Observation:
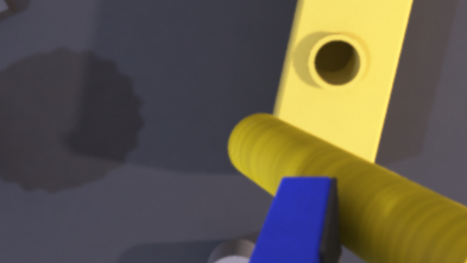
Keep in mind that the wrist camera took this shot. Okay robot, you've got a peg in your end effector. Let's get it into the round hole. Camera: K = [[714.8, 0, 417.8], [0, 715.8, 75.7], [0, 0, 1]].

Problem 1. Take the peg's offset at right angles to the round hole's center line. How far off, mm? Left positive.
23.9 mm

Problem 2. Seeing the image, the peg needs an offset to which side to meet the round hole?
The right

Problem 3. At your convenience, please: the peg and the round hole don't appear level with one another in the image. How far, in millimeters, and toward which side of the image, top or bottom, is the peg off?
Toward the bottom, 9.6 mm

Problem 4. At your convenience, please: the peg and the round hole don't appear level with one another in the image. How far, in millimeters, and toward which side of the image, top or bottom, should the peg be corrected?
Toward the top, 9.6 mm

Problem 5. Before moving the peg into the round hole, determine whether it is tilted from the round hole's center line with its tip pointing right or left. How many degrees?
22° left

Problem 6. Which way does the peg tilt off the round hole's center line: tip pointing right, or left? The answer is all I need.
left

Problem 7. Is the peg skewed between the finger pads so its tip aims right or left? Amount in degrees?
32° left

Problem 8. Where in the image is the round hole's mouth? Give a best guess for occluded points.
[337, 62]

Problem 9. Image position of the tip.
[259, 144]

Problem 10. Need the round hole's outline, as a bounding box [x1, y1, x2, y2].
[314, 39, 360, 85]

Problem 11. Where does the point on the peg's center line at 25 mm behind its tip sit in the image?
[301, 169]

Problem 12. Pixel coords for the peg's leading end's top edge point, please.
[258, 113]

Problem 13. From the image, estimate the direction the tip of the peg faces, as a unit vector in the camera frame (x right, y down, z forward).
[-0.54, -0.13, 0.83]

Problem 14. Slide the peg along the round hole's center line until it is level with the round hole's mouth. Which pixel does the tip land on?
[266, 93]
